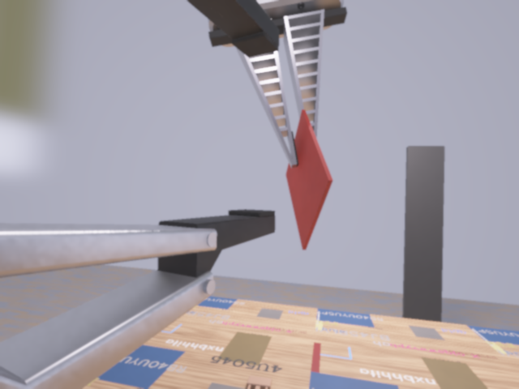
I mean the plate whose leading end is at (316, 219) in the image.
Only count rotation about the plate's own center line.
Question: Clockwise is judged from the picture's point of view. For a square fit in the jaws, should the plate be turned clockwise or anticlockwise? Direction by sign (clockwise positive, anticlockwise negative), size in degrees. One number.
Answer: -16
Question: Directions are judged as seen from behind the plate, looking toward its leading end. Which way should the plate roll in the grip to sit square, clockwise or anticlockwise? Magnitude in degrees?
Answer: 16° clockwise
